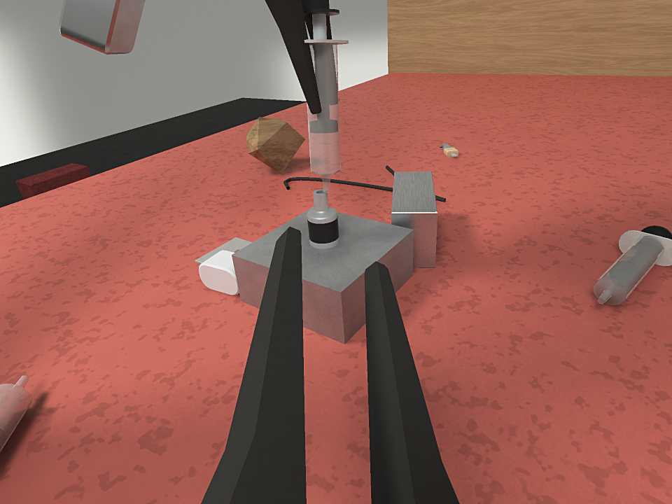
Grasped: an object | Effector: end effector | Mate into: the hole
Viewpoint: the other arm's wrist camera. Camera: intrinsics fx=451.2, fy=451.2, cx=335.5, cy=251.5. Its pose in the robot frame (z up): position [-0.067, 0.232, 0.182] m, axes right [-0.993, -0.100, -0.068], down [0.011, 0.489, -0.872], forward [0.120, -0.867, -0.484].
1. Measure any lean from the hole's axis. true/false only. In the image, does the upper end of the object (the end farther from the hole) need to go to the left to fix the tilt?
true
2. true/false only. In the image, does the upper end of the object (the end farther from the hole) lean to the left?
false
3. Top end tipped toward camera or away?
away
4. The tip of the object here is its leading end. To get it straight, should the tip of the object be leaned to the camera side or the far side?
Lean it 6.8° to the far side.
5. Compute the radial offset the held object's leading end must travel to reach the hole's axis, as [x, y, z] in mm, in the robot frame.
[4.5, -1.1, 0.0]
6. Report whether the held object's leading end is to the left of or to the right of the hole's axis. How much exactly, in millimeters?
Right, 4.3 mm
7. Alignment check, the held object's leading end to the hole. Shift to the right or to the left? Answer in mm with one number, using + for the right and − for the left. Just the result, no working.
-4.3
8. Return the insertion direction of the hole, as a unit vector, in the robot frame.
[0.00, 0.00, -1.00]
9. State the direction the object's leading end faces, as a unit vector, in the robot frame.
[0.02, 0.12, -0.99]
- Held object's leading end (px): [326, 191]
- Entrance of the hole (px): [320, 192]
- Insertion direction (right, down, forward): [0.07, 0.87, 0.48]
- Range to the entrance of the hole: 29.5 cm
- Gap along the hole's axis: 0.3 mm
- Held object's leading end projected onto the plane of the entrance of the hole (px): [326, 192]
